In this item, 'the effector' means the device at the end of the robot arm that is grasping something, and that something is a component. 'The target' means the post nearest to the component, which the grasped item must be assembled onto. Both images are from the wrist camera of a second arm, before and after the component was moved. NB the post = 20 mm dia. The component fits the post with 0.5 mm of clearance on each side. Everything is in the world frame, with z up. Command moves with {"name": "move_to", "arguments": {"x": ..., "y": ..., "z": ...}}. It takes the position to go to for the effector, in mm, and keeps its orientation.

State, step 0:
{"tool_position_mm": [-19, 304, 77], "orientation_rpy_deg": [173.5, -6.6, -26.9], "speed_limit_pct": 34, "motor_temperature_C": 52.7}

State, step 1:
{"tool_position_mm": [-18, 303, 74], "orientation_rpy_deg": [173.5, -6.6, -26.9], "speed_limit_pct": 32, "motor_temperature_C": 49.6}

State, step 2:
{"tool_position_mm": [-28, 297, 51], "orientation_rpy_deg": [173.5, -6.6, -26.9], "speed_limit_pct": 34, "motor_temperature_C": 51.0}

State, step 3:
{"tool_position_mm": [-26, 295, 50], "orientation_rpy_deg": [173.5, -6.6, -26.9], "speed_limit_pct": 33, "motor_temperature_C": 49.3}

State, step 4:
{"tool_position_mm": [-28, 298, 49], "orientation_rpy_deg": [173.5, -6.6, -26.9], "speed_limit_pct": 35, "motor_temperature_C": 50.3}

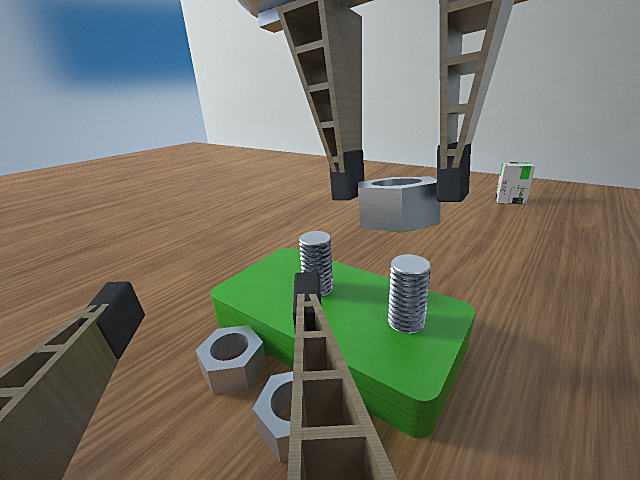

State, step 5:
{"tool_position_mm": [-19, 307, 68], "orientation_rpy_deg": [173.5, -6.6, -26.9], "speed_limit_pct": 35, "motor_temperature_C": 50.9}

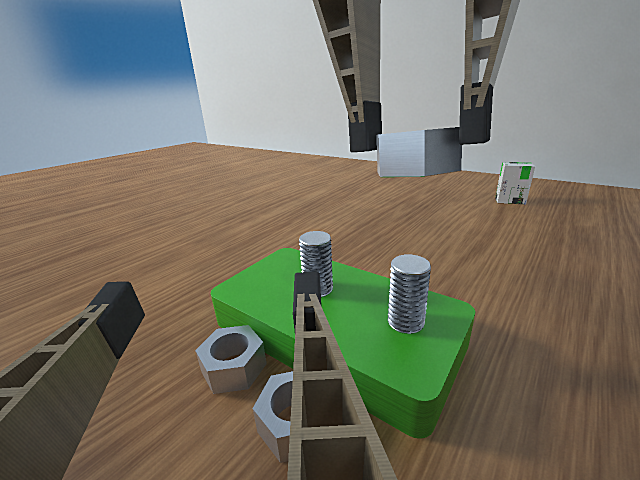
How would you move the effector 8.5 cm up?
{"name": "move_to", "arguments": {"x": -19, "y": 307, "z": 153}}

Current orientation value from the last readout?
[173.5, -6.6, -26.9]

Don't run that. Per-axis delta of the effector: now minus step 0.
[0, 3, -9]

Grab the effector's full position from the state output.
[-19, 307, 68]
